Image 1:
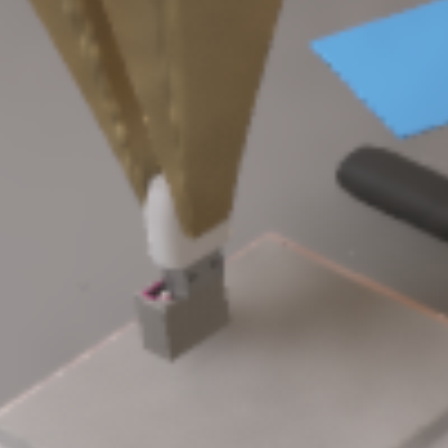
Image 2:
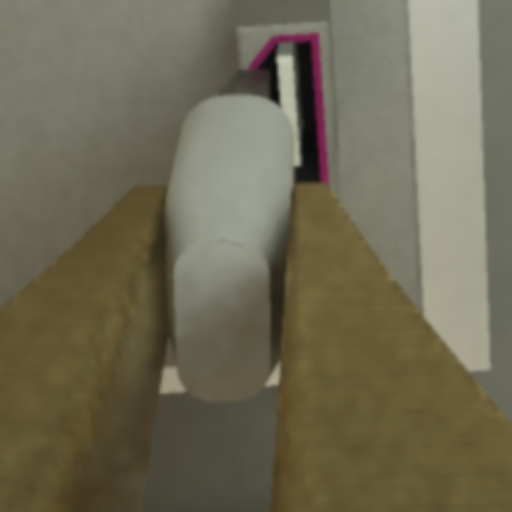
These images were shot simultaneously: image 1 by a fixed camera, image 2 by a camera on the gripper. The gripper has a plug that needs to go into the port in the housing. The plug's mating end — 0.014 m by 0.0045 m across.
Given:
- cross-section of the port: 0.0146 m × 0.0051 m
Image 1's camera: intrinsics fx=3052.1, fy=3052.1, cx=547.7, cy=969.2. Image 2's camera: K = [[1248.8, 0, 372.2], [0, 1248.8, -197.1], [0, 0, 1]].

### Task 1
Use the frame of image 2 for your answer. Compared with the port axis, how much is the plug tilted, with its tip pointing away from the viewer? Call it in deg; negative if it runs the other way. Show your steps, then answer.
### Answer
Tip at (245, 138)
20 mm back along its center line: (229, 267)
If it were straight, that would be at (229, 270)
The difference has a component of 2.4 px toward the viewer
At about 11.49 px/mm, that's 2.4 / 11.49 = 0.2 mm
Its tail end leans asin(0.2 / 20) = 1° that way, so its tip points away from the viewer
=> 1
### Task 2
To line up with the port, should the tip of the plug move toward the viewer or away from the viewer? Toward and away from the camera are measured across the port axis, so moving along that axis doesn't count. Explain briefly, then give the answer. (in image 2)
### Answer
Image 2: tip at (245, 138), port at (288, 115)
Image 1: tip at (198, 283), port at (178, 281)
Let g be the gap along the axis, d the offset away from image 2's camera, and s the offset to the right in image 2
s ≈ -3.8 mm
In image 2 it looks 2.2 mm out along the axis: 0.47 g + 0.88 d + 0.03 s = 2.2
In image 1 it looks -0.9 mm out along the axis: 0.83 g + 0.28 d + 0.49 s = -0.9
Solving: g = 0.3 mm, d = 2.5 mm
=> toward
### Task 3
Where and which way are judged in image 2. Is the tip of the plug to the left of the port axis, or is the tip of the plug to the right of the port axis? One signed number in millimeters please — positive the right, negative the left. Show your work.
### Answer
Tip at (245, 138), port at (288, 115)
Gap along the axis ≈ 0.2 mm
Pushed straight in, it lands at (245, 137)
Its miss has a component of 40.9 px to the left
Scale that way ≈ 10.88 px/mm
Offset = 40.9 / 10.88 = 3.8 mm
=> -3.8
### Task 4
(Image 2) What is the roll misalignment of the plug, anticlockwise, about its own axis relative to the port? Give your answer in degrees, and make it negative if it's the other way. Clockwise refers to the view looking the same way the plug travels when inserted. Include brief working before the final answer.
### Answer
Across its tip, its midline runs from (221, 138) to (270, 138)
Matched to the port, that would run from (221, 140) to (270, 136)
So it's rolled about 3° clockwise
=> -3
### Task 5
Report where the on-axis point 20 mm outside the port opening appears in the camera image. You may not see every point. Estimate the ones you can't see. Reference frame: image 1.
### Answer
(165, 200)
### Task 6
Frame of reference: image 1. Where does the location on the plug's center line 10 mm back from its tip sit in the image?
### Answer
(192, 243)
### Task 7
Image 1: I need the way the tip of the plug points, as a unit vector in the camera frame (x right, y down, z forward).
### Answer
[0.05, 0.67, 0.74]
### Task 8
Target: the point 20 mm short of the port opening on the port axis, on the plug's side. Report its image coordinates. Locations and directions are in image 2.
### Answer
(281, 242)
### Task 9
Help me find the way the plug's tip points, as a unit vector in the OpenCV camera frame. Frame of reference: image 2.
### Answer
[-0.04, -0.23, 0.97]
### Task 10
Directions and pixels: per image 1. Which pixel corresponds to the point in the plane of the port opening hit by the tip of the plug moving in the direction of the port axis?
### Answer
(198, 284)
